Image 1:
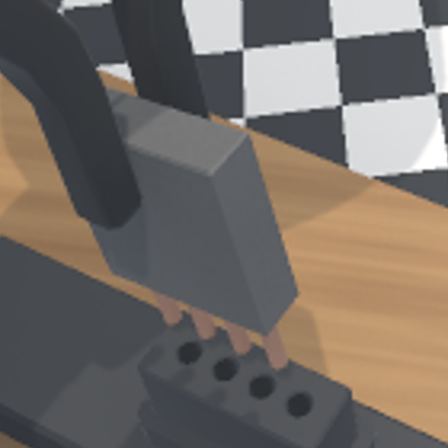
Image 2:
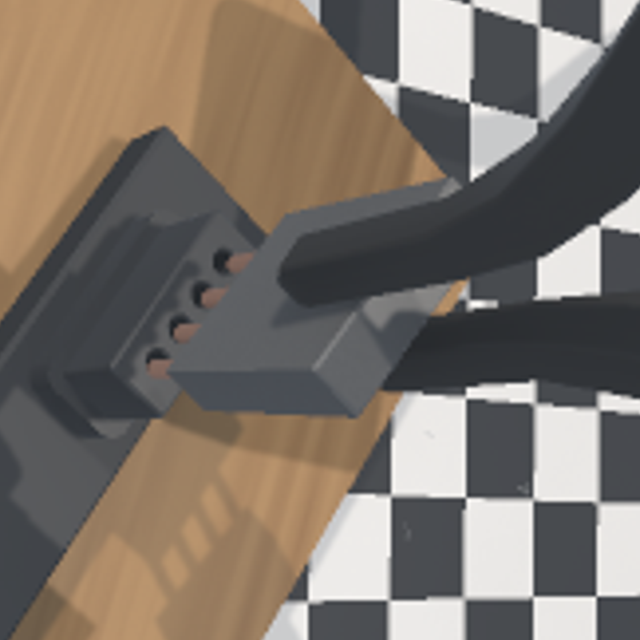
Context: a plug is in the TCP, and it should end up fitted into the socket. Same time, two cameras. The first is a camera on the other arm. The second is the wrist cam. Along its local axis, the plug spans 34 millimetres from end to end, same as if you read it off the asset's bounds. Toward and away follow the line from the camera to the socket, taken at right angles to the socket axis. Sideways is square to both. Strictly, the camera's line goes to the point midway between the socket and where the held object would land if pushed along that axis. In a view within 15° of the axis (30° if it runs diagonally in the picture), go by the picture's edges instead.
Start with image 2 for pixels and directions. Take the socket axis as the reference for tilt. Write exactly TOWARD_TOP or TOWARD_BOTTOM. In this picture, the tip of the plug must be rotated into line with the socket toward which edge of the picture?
TOWARD_BOTTOM
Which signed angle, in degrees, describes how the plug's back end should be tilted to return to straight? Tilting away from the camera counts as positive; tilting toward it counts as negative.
+7°
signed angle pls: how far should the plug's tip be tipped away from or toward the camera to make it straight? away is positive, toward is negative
-7°
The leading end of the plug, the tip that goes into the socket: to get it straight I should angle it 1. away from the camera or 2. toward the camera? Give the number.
2
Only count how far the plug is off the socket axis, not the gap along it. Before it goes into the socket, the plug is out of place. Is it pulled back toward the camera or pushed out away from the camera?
Pulled back
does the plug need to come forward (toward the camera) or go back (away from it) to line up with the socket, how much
back, 3 mm
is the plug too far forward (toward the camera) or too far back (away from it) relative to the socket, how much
too far forward, 3 mm
